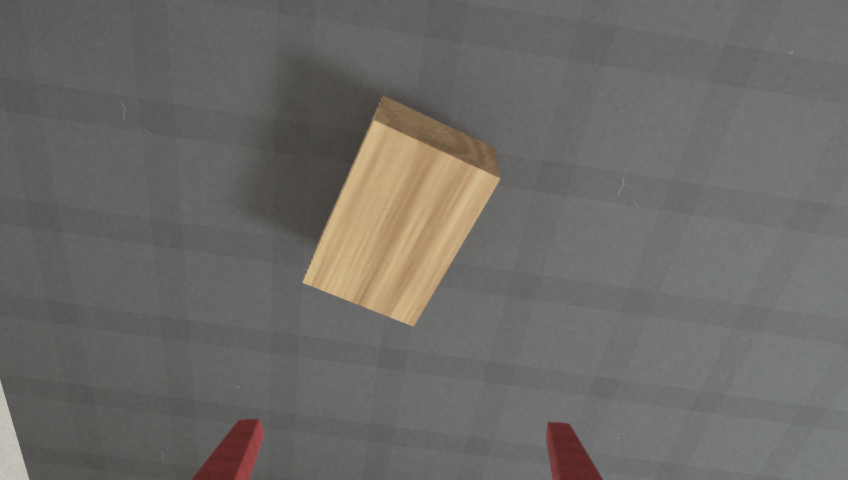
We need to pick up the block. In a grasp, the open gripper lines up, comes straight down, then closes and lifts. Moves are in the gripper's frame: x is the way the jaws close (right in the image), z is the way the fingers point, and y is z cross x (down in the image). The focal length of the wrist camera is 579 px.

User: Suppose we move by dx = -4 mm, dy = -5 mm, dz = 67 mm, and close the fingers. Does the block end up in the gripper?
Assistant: No.
